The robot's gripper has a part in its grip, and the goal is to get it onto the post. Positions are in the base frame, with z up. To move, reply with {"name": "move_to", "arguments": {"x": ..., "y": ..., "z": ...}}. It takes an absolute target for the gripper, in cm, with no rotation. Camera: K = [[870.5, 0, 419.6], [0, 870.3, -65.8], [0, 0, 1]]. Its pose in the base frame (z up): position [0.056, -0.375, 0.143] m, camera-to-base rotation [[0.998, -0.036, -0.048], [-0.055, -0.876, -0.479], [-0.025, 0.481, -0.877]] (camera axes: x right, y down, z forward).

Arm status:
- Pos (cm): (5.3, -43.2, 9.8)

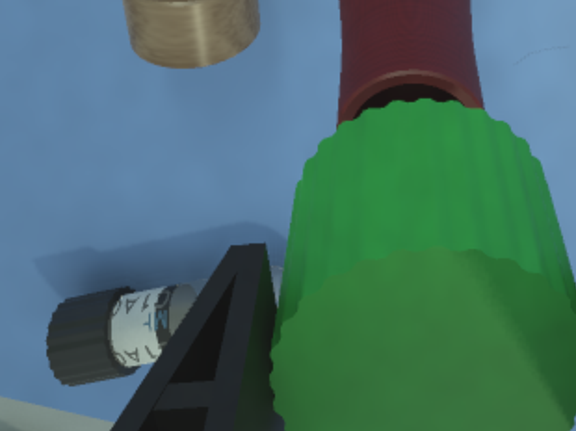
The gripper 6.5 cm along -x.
{"name": "move_to", "arguments": {"x": -1.2, "y": -43.2, "z": 9.8}}
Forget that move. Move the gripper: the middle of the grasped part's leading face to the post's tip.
{"name": "move_to", "arguments": {"x": 5.2, "y": -43.5, "z": 8.5}}
